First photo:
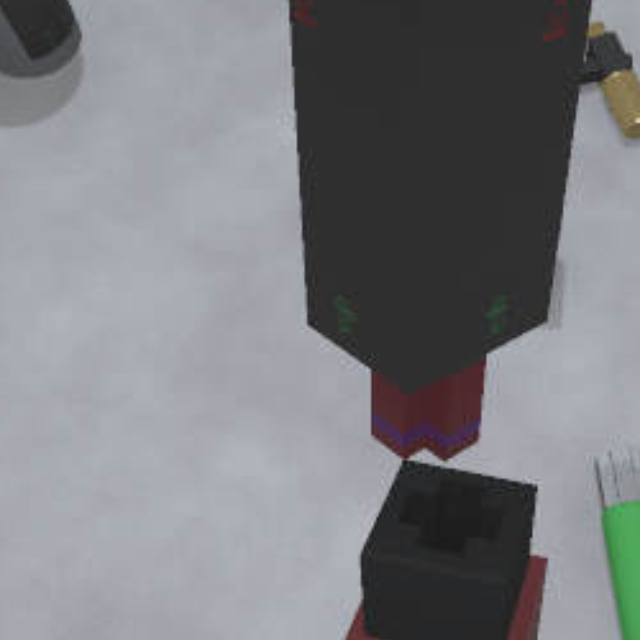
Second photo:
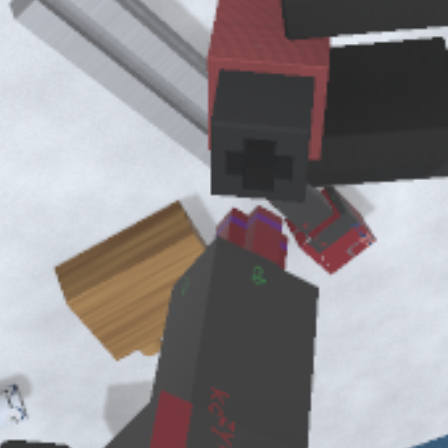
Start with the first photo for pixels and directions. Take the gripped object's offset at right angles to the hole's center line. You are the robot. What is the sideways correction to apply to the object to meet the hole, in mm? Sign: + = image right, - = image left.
+2 mm

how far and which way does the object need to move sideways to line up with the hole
2 mm right

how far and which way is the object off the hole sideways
2 mm left

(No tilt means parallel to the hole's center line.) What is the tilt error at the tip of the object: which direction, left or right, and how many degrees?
Left, 2°

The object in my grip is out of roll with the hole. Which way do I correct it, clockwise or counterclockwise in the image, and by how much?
Counterclockwise, by 31°.
